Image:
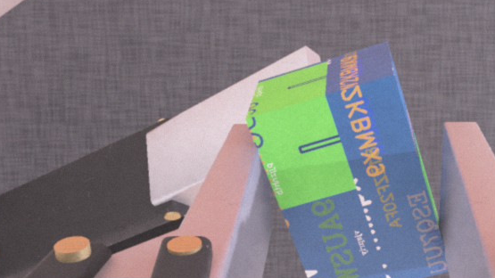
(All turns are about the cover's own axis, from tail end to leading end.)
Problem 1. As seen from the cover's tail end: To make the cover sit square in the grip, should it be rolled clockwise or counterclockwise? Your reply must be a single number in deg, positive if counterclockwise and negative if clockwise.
-16.7

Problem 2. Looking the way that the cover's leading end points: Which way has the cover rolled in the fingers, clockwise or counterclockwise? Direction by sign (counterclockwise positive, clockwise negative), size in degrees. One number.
16.7
